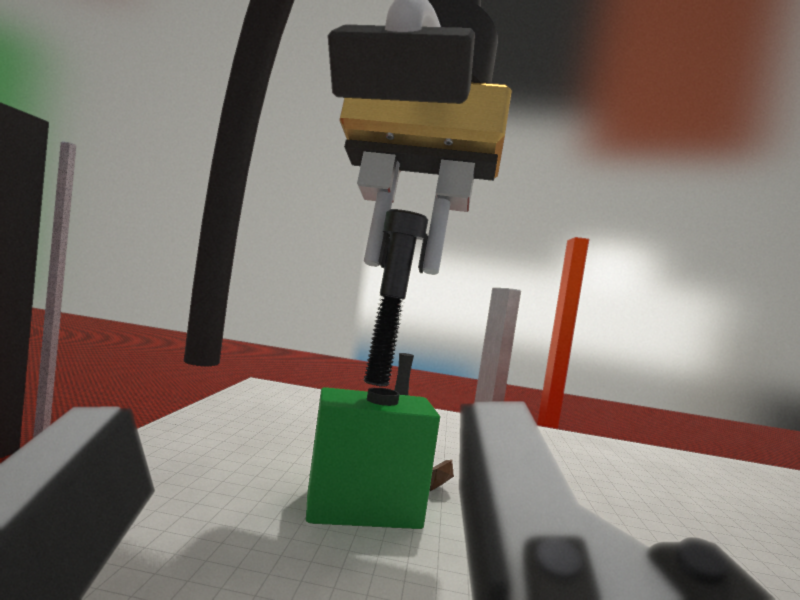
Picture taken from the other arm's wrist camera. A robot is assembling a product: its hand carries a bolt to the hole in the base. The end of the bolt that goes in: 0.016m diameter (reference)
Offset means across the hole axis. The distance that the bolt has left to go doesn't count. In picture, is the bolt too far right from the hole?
No
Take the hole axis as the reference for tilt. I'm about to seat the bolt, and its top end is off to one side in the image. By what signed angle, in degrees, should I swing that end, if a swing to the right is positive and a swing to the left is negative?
-3°
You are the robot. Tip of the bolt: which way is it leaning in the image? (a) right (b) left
b
